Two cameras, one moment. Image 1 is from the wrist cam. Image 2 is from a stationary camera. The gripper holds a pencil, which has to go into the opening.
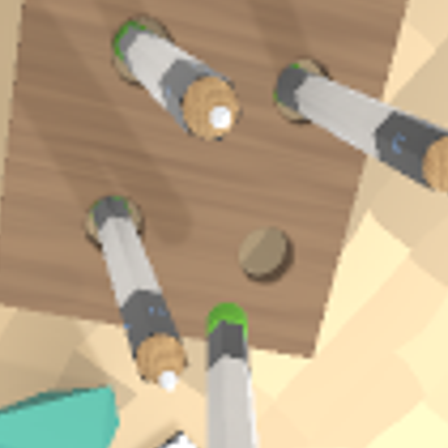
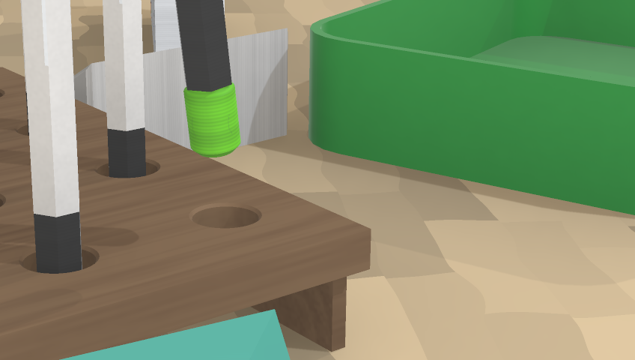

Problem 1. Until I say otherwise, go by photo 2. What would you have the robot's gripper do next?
Tilt the pencil's rear end 5.5° right and 6.9° away from the camera, pivoting on its leading end. Move the pencil 1.4 mm right and 13.5 mm away from the camera. Then slide it straight in.
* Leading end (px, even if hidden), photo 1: x=226, y=320
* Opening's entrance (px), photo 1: x=266, y=256
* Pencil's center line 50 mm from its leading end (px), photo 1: x=231, y=423
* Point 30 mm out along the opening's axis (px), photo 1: x=299, y=297
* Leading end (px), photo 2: x=216, y=149
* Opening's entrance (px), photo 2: x=225, y=215
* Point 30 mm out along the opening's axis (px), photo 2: x=224, y=39
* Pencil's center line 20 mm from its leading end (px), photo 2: x=202, y=26
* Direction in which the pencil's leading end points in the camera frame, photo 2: [0.07, 0.90, 0.44]
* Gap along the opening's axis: 15.9 mm
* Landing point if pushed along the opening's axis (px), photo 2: x=217, y=245
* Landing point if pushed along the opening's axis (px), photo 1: x=213, y=297
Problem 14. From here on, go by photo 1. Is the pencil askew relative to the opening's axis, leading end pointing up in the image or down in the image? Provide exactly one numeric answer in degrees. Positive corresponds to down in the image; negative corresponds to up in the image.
-0.4
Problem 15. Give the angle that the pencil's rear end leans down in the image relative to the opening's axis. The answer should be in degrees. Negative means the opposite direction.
0.4
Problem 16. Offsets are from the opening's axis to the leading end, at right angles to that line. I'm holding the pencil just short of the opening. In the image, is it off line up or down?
down
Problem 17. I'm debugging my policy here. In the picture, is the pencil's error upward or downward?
Downward
